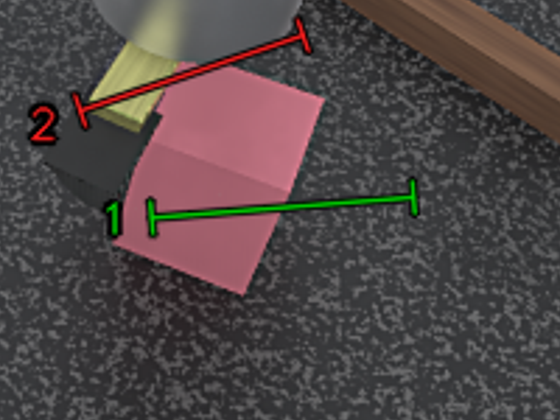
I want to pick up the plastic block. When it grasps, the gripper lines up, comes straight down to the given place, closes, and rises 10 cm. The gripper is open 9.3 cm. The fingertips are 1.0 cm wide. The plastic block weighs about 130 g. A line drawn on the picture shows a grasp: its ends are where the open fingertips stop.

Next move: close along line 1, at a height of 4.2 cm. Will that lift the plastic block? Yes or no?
No
